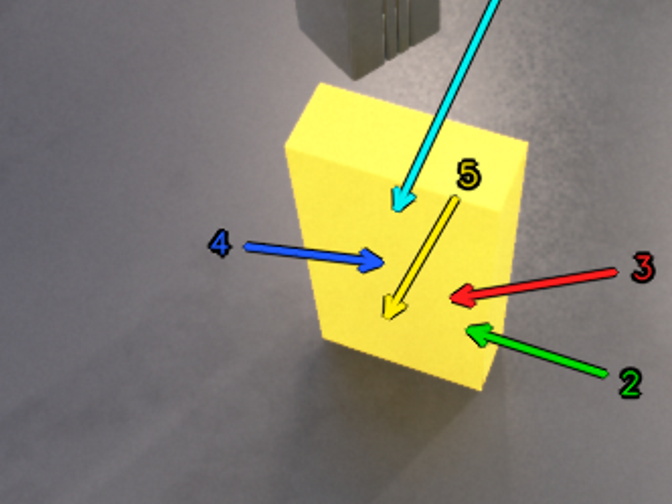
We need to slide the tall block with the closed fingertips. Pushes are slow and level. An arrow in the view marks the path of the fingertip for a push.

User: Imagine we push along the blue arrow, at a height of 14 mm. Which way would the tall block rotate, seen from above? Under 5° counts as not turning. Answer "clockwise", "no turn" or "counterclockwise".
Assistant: clockwise
